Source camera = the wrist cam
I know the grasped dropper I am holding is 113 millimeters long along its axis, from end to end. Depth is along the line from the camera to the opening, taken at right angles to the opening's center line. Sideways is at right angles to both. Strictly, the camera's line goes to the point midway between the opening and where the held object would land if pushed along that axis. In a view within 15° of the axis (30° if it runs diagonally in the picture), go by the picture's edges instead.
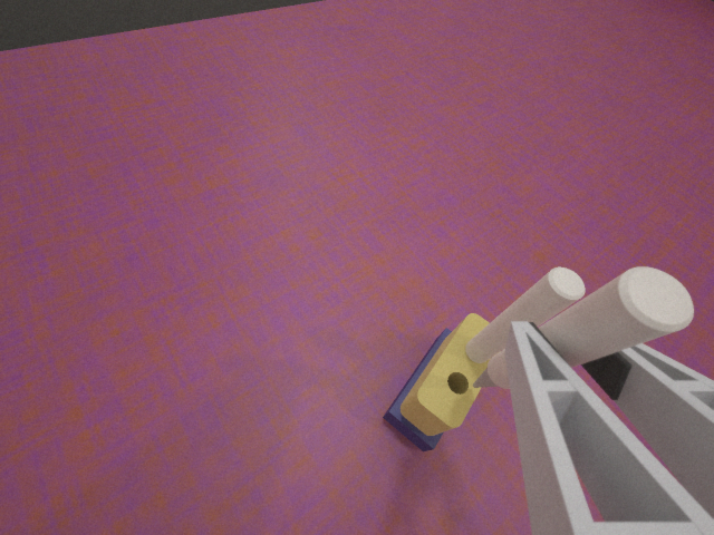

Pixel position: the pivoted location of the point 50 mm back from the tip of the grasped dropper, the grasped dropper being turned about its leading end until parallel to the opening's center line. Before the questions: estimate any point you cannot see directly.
[532, 353]

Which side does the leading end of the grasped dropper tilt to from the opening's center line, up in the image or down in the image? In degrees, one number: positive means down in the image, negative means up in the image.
-1

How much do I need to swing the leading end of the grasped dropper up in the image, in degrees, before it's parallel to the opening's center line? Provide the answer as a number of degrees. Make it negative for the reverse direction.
-1

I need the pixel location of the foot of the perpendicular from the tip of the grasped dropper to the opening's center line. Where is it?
[463, 379]

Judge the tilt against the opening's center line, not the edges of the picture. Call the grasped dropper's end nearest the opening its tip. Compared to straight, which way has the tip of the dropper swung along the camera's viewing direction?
Away from the camera

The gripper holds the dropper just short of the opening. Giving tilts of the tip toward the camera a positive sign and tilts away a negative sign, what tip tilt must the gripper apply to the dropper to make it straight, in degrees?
+9°

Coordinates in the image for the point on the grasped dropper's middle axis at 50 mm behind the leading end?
[517, 364]

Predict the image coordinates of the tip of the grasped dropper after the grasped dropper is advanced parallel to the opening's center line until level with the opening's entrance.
[469, 388]

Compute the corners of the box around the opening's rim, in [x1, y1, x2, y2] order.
[447, 372, 468, 394]

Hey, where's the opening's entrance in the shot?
[458, 382]

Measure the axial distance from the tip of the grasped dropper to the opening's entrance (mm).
6.7 mm

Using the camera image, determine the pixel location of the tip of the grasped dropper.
[474, 385]

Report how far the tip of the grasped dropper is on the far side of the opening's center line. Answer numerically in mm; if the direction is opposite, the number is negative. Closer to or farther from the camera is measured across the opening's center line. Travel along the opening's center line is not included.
3.5

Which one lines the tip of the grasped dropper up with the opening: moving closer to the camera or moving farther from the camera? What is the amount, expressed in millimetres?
Closer, 3.5 mm

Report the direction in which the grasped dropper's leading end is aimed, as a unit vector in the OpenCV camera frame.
[0.00, 0.45, 0.89]

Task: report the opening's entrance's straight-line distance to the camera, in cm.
18.3 cm
